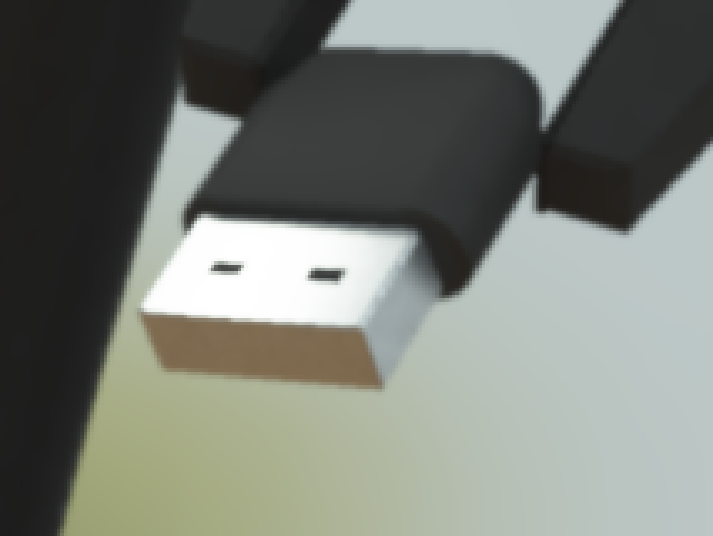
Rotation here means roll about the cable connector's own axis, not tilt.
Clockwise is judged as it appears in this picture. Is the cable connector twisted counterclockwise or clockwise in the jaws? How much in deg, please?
counterclockwise, 17.3 deg
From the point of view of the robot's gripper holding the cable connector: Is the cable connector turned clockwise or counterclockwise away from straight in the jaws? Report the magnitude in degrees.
clockwise, 17.3 deg
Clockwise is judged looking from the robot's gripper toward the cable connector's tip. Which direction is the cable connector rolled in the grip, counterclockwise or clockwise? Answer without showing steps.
clockwise
